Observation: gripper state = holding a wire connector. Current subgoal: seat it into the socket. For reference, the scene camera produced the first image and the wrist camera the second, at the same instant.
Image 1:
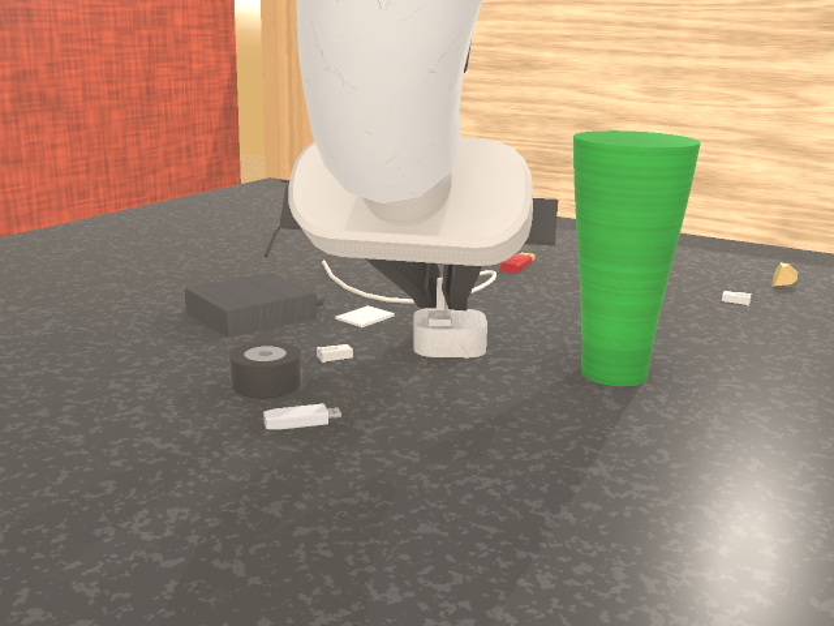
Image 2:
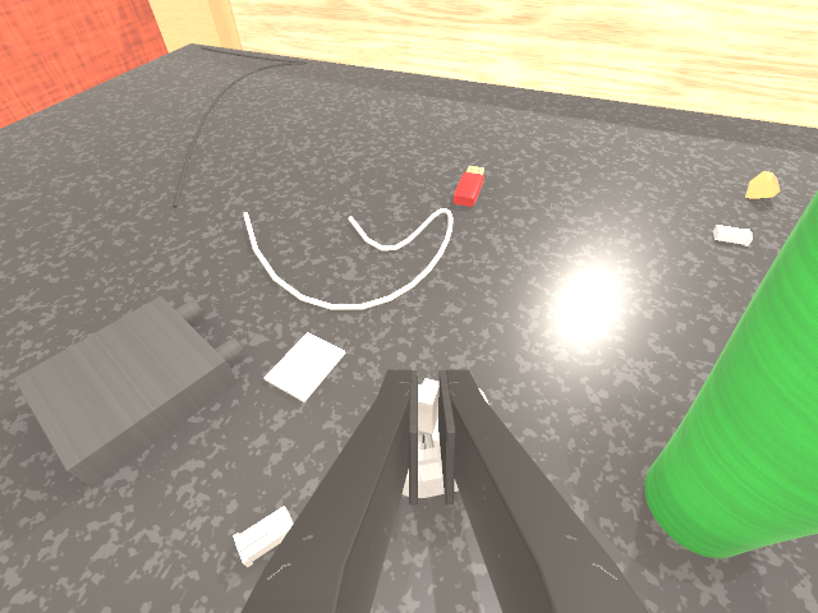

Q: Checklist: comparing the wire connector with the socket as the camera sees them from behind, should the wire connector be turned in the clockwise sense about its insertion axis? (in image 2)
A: No
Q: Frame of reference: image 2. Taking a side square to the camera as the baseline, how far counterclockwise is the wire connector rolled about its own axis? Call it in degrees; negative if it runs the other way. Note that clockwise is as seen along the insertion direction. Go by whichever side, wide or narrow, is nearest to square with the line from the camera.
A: -18.1
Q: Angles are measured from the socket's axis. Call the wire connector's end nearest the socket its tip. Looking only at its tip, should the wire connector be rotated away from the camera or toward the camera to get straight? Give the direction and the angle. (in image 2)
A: Away from the camera, 6.7°
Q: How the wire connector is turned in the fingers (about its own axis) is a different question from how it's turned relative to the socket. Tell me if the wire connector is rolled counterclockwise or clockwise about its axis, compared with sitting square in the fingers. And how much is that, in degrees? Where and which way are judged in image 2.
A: Clockwise, 18.4°
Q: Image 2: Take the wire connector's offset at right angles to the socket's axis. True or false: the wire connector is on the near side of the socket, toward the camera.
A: False
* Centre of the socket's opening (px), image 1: [439, 314]
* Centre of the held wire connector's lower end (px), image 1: [443, 309]
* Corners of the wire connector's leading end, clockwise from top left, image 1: [436, 310], [442, 307], [450, 308], [444, 311]
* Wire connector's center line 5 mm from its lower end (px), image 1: [443, 301]
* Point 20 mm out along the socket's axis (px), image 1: [440, 283]
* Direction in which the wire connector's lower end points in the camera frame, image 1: [-0.02, 0.98, 0.18]
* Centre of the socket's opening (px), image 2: [424, 437]
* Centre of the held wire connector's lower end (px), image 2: [429, 422]
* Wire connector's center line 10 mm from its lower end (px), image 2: [428, 406]
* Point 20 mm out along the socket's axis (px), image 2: [425, 411]
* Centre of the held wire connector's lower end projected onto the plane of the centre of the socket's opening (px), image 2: [428, 425]
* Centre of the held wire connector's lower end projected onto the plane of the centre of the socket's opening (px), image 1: [443, 312]
